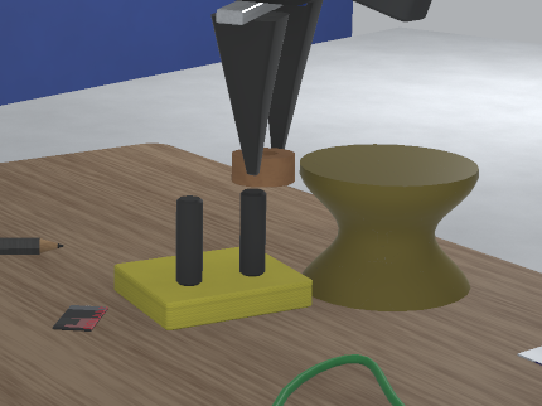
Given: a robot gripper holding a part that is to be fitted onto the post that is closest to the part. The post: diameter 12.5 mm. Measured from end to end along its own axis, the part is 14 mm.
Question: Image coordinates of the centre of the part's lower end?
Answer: (263, 181)
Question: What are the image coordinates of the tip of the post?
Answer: (253, 190)
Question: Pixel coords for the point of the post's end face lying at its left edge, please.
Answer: (243, 190)
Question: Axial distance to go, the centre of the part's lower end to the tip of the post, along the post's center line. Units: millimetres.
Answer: 5.2 mm
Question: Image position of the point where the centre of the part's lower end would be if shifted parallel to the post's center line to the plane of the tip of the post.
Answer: (263, 191)
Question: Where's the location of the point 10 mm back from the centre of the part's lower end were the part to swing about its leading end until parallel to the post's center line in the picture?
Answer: (263, 160)
